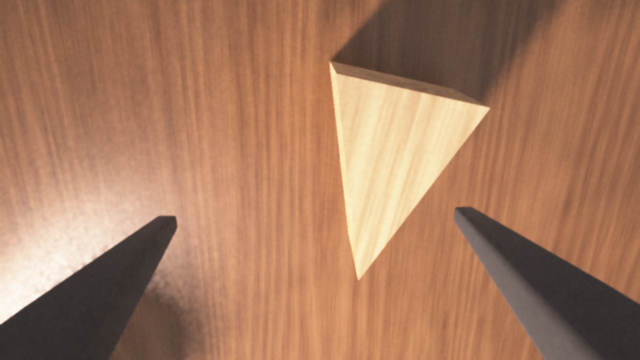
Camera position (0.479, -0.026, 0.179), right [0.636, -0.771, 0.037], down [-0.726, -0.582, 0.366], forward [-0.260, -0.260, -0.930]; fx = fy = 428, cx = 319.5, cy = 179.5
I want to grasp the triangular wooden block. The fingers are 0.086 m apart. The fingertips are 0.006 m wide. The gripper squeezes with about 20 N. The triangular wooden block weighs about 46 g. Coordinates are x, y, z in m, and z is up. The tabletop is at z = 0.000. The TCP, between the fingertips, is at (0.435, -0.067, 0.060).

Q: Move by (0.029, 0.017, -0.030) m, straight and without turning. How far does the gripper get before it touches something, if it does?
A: About 0.033 m
